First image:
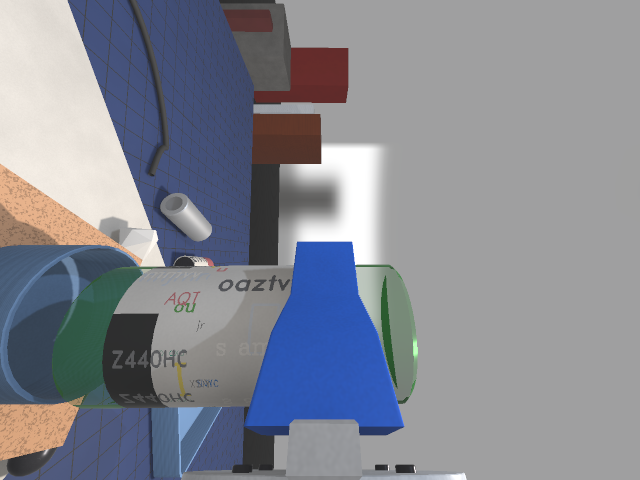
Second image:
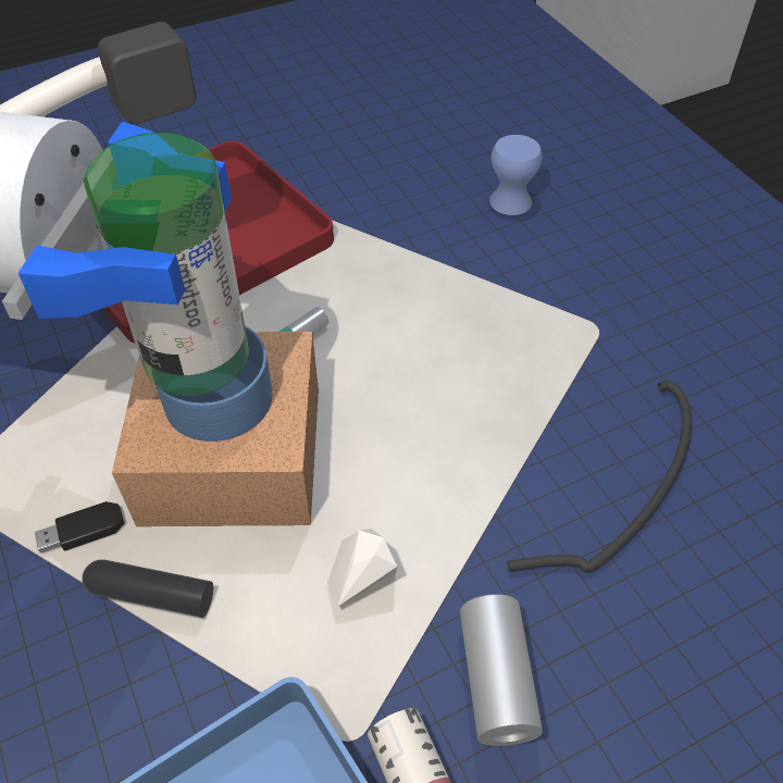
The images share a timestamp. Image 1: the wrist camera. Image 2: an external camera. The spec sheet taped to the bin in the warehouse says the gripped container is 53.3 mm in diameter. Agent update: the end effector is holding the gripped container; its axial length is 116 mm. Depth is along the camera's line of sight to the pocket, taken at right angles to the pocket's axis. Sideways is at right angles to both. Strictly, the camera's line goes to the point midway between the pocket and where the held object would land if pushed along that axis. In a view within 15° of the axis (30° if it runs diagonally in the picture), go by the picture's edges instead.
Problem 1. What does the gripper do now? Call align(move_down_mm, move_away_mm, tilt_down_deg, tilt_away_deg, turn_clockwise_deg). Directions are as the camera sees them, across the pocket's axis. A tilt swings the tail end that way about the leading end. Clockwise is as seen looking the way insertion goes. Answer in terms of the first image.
align(-5.4, -3.5, 1, 0, 0)
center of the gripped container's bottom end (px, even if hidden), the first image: [117, 330]
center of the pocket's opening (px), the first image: [96, 316]
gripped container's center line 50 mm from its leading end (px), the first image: [237, 329]
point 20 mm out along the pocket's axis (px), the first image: [145, 317]
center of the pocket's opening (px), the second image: [209, 360]
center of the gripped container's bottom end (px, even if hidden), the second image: [196, 357]
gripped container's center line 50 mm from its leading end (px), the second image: [179, 286]
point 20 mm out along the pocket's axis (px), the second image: [202, 333]
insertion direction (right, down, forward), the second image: [0.00, 0.63, 0.78]
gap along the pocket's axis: 7.4 mm
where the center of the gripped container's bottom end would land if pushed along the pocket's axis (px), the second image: [199, 366]
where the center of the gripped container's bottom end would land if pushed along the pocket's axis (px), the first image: [99, 330]
